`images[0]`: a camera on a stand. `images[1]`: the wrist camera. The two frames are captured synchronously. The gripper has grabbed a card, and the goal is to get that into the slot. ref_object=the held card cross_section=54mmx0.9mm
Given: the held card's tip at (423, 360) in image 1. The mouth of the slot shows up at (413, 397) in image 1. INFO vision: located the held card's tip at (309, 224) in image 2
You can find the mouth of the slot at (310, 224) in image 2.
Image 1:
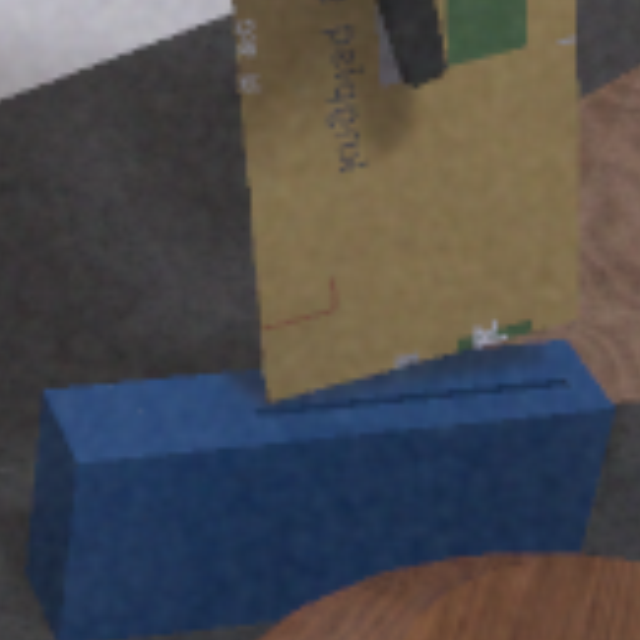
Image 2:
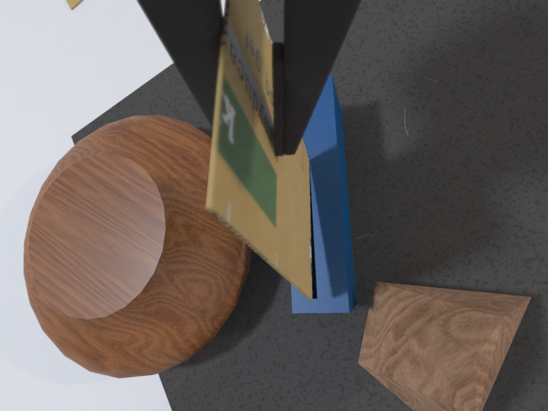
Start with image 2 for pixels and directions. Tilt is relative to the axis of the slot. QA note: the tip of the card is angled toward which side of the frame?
Left
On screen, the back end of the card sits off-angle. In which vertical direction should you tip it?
Down
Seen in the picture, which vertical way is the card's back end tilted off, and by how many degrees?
Up, 11°
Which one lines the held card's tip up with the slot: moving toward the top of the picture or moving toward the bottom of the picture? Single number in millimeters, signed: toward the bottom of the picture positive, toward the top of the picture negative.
-1
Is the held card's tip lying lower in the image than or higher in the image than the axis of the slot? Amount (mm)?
lower, 1 mm
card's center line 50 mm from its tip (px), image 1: (410, 90)
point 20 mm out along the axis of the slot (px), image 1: (433, 294)
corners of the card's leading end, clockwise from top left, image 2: (306, 162), (309, 162), (312, 295), (309, 296)
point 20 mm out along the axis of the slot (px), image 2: (298, 216)
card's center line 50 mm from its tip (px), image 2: (277, 157)
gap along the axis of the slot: 7 mm
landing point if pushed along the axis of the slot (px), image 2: (312, 226)
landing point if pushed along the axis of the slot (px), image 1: (416, 393)
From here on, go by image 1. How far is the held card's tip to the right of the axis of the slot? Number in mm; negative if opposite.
0
